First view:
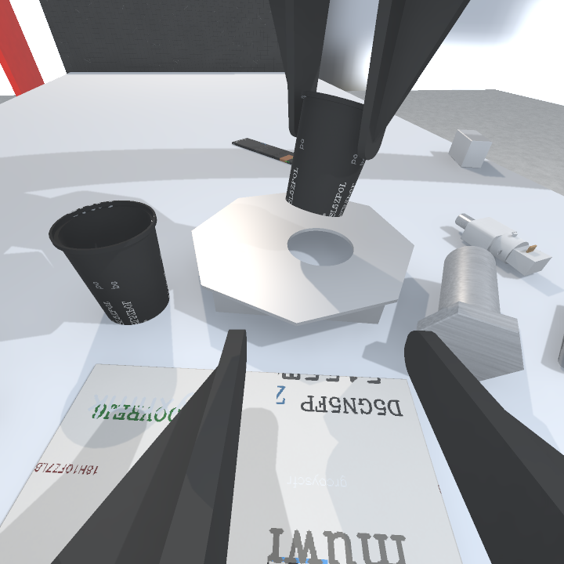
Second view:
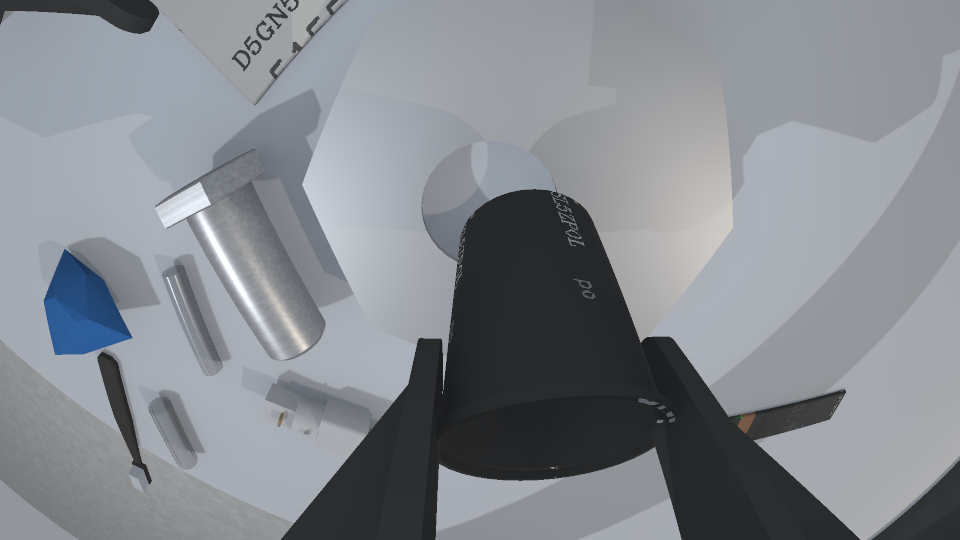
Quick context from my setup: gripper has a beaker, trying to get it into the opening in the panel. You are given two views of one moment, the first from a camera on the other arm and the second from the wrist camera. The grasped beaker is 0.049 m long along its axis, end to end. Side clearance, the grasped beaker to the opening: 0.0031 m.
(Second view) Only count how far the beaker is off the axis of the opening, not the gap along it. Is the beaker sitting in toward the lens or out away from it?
out
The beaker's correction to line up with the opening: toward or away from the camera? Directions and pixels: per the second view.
Toward
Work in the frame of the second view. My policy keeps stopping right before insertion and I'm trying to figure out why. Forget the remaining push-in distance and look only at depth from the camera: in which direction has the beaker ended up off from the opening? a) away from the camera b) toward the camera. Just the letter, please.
a
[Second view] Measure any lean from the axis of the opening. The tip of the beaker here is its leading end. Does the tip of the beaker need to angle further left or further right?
Further left
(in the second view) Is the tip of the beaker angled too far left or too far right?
Too far right
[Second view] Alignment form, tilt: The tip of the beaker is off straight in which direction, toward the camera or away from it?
The tip is off straight by 18° toward the camera.
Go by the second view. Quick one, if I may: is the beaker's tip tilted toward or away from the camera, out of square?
Toward
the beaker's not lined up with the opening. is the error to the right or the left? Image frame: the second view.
to the right
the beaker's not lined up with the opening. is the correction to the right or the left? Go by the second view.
to the left
